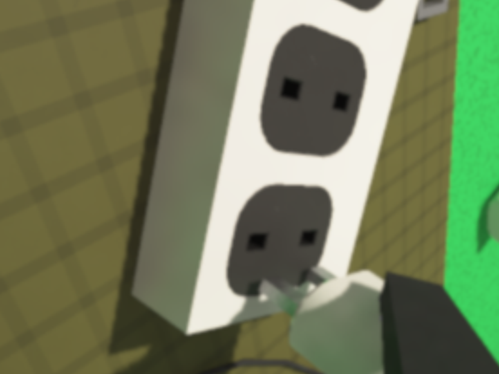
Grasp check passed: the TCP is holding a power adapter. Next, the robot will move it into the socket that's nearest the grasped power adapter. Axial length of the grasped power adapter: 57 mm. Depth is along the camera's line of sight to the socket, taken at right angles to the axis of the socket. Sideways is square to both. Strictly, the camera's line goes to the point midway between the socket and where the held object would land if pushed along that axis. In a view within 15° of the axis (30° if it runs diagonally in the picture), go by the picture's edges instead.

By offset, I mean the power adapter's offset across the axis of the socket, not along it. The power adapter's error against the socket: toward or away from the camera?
Away

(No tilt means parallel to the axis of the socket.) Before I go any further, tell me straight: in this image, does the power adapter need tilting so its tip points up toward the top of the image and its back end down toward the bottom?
No

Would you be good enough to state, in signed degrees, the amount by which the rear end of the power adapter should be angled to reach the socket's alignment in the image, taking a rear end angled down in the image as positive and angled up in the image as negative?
-8°

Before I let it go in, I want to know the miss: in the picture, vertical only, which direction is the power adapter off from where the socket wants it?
Down

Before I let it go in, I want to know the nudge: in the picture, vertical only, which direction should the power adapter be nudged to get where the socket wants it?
Up

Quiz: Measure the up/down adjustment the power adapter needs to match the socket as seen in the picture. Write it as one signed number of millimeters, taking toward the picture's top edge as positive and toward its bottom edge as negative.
+9 mm

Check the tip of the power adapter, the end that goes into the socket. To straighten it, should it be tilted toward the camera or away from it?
Away from it

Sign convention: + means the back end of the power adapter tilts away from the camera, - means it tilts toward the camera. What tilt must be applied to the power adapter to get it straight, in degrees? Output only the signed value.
-8

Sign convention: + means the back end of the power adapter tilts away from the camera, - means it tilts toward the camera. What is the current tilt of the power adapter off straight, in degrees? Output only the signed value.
+8
